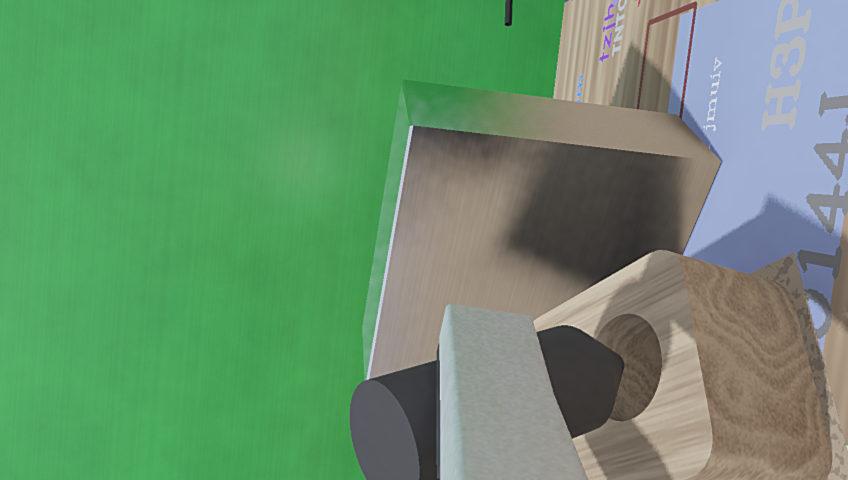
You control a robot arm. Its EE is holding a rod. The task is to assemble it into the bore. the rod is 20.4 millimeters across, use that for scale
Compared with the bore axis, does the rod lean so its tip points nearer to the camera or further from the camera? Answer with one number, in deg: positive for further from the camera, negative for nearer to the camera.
10
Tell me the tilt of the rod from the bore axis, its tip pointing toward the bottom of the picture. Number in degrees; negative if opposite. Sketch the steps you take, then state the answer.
Tip at x=616, y=363
50 mm back along its center line: x=409, y=434
If it were straight, that would be at x=389, y=319
The difference has a component of 106.7 px toward the bottom of the picture
At about 6.09 px/mm, that's 106.7 / 6.09 = 17.5 mm
Its back end leans asin(17.5 / 50) = 20° that way, so its tip points toward the top of the picture
So: -20
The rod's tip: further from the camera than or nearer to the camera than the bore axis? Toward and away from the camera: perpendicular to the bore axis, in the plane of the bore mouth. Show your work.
Tip at x=616, y=363, bore at x=622, y=366
Gap along the axis ≈ 1.0 mm
Pushed straight in, it lands at x=619, y=363
Its miss has a component of 3.3 px further from the camera
Scale that way ≈ 3.41 px/mm
Offset = 3.3 / 3.41 = 1.0 mm
So: further
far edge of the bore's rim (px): x=589, y=360
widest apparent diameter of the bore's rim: 108 px
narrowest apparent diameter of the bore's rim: 73 px
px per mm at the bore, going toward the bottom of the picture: 5.1
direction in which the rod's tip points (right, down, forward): [0.81, -0.14, 0.57]
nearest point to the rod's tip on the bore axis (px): x=618, y=365
